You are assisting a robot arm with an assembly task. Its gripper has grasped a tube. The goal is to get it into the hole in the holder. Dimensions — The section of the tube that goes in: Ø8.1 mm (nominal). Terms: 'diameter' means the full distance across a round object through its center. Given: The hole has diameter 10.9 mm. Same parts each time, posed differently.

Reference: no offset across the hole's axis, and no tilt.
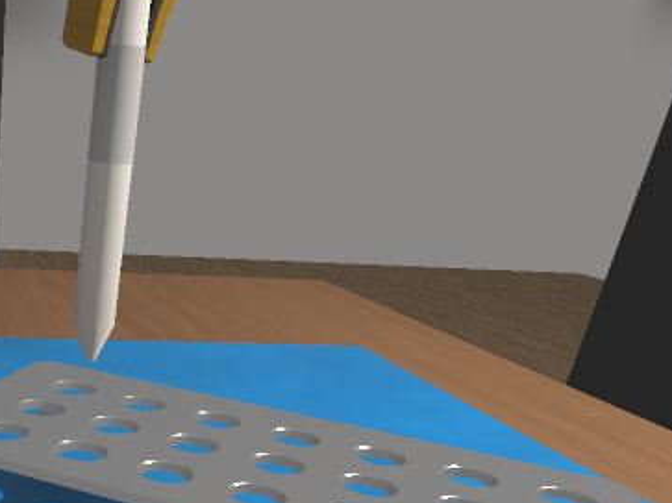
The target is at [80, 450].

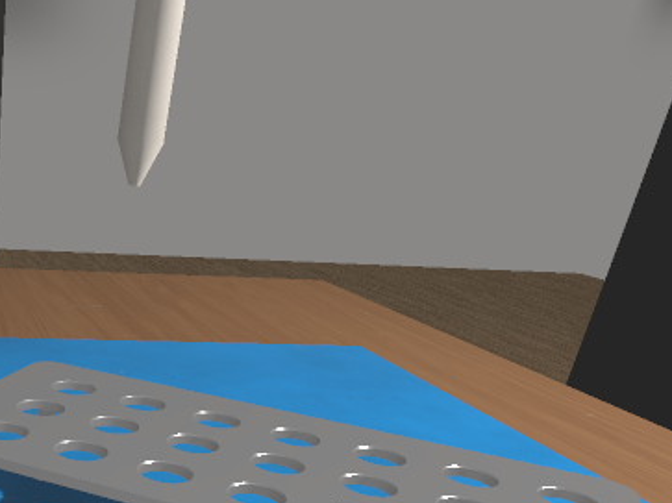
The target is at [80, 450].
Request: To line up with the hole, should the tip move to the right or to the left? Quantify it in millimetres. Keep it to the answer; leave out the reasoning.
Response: left, 5 mm
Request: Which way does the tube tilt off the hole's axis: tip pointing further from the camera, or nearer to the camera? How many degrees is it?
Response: nearer, 2.3°
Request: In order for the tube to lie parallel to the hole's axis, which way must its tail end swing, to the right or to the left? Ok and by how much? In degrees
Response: left, 1.8°
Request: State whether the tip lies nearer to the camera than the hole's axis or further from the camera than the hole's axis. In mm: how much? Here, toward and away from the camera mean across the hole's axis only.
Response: nearer, 3 mm

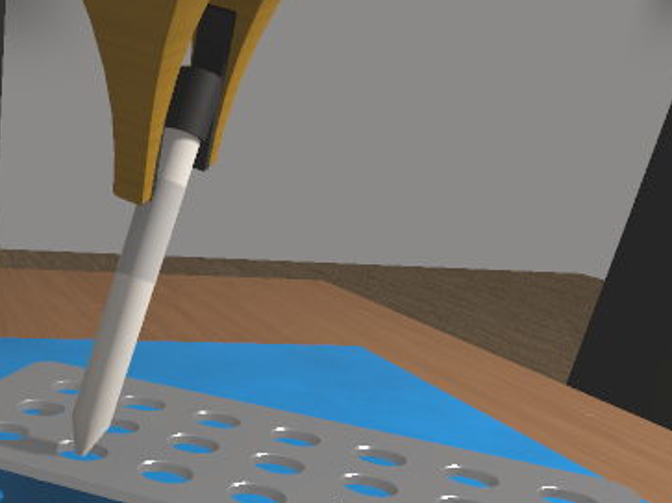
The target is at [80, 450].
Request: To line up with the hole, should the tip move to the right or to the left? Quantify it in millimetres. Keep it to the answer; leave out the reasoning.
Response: 0 mm
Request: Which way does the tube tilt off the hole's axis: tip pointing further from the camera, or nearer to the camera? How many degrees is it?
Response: nearer, 13.2°
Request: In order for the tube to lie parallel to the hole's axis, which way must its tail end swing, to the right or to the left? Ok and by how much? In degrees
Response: left, 11.5°
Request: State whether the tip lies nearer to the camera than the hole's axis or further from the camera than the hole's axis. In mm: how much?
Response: nearer, 4 mm

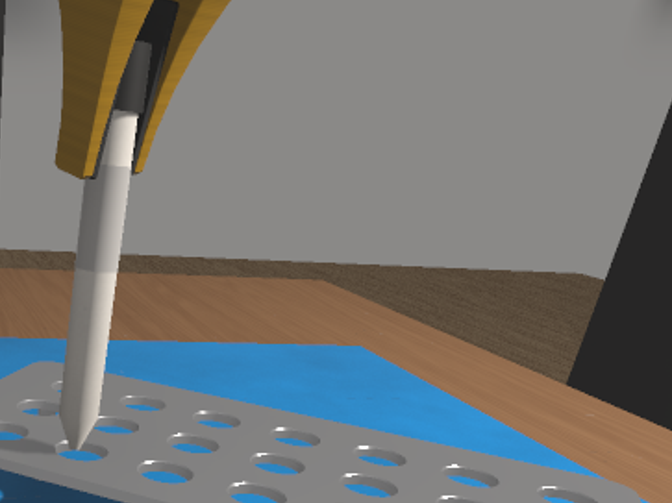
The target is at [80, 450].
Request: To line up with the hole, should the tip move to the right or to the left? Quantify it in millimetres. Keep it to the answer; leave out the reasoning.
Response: right, 1 mm
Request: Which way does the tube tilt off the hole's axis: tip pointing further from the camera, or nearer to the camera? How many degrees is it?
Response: nearer, 1.7°
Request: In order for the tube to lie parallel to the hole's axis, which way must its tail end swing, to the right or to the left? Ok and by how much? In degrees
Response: left, 1.3°
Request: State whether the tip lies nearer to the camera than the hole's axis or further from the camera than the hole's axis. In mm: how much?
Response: nearer, 2 mm

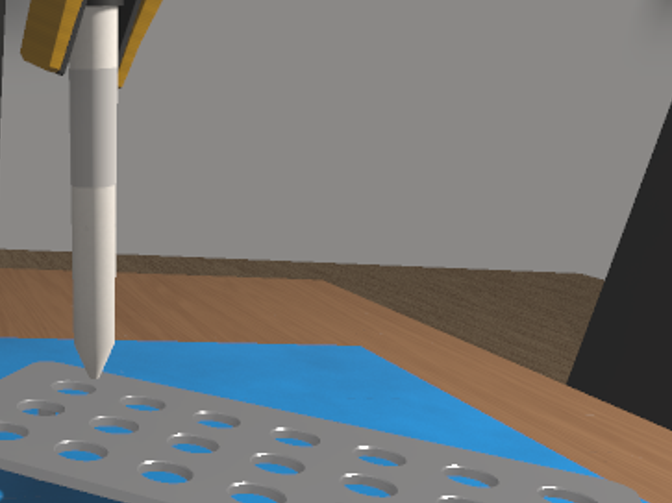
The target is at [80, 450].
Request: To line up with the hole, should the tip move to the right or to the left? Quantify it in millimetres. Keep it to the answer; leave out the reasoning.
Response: left, 1 mm
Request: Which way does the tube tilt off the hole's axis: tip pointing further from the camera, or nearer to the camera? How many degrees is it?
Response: further, 4.3°
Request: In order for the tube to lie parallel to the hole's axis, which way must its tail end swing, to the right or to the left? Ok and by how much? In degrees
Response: right, 5.9°
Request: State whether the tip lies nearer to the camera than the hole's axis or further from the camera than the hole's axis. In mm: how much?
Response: nearer, 1 mm

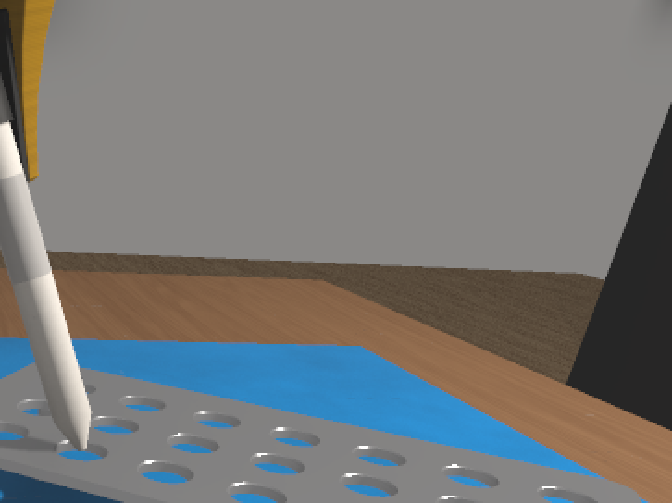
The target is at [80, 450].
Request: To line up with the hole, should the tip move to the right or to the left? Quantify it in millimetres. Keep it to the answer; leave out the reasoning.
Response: 0 mm
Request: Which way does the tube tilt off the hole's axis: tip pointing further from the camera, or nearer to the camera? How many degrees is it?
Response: nearer, 1.1°
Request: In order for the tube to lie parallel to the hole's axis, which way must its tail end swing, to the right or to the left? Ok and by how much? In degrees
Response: right, 20.9°
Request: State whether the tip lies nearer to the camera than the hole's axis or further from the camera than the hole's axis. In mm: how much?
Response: nearer, 1 mm

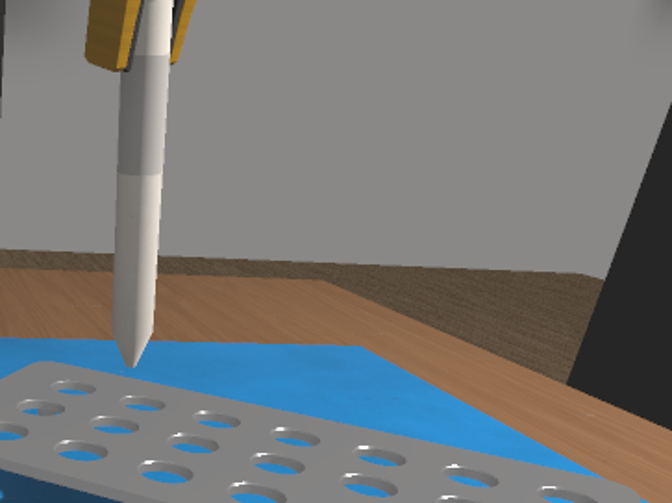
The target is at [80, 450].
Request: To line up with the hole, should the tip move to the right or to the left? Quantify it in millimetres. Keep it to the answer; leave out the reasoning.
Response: left, 8 mm
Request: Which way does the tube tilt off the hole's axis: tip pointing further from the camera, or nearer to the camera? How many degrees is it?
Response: further, 5.4°
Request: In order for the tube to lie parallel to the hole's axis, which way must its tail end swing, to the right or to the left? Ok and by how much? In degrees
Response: right, 4.2°
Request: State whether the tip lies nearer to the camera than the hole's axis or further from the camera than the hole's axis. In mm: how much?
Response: further, 1 mm

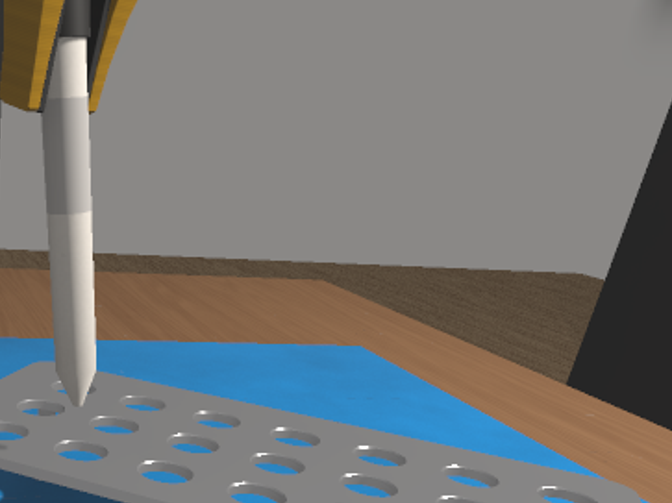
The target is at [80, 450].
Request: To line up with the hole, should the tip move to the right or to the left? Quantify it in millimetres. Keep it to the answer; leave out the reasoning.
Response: right, 2 mm
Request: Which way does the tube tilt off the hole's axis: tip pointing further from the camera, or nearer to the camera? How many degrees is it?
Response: 0.0°
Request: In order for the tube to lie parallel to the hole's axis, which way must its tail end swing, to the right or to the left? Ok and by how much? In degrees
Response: right, 7.7°
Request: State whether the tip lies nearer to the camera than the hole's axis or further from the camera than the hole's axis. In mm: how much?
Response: nearer, 5 mm
